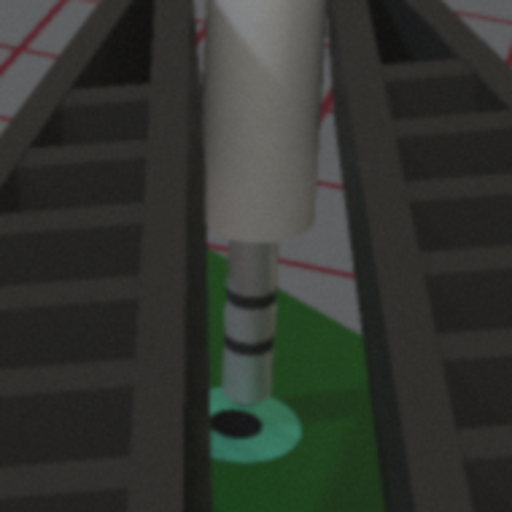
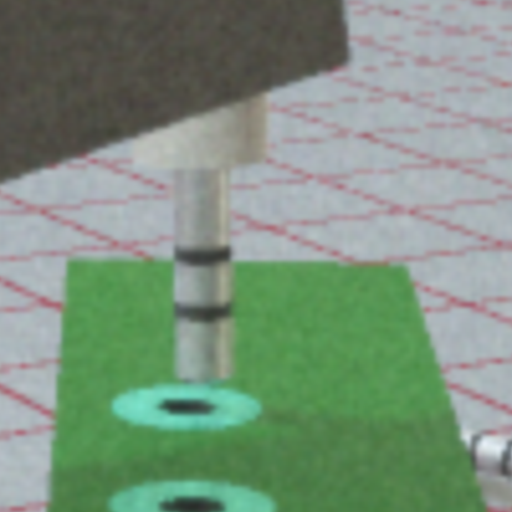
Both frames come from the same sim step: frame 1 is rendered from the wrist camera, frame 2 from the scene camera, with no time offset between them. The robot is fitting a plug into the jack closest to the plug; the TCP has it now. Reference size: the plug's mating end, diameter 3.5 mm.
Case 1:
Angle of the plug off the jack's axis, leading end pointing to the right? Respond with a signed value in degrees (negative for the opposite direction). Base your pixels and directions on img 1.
3

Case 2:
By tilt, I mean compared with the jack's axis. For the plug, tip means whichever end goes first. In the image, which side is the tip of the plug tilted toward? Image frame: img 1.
Right
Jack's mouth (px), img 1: (235, 424)
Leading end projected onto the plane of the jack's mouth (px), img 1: (243, 417)
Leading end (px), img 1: (245, 397)
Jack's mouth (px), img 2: (186, 407)
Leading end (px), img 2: (205, 382)
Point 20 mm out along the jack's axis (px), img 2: (193, 88)
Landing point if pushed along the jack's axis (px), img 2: (204, 406)
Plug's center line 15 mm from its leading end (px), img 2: (200, 141)
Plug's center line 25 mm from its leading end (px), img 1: (263, 66)
